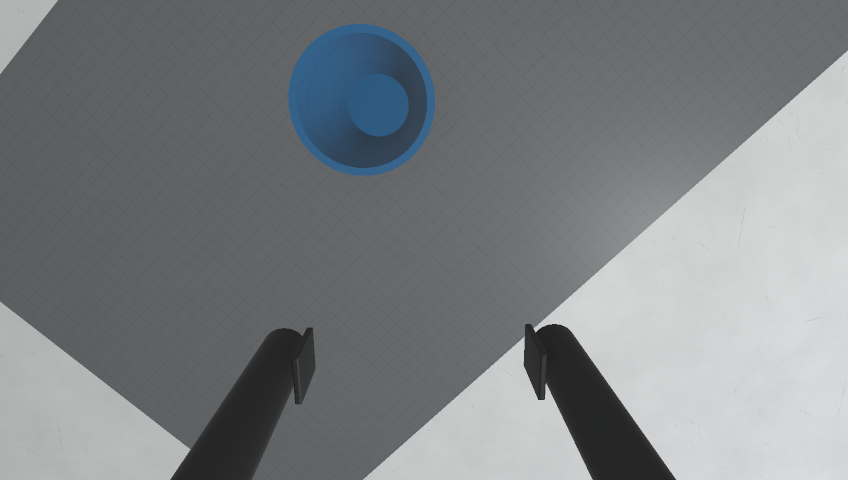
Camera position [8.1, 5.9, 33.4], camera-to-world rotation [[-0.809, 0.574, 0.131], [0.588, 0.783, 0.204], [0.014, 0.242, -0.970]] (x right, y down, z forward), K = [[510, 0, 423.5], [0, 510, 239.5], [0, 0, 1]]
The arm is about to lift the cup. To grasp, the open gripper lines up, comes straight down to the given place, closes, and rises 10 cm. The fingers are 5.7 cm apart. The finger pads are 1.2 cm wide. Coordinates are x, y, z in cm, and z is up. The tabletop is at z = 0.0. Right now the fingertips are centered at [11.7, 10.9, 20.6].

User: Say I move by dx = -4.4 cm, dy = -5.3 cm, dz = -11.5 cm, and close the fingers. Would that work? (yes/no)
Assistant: yes

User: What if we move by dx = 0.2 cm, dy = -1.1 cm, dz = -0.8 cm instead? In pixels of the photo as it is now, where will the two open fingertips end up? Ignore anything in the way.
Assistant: [289, 311] and [491, 308]

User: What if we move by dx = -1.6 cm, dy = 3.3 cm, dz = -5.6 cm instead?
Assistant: [428, 322] and [574, 320]
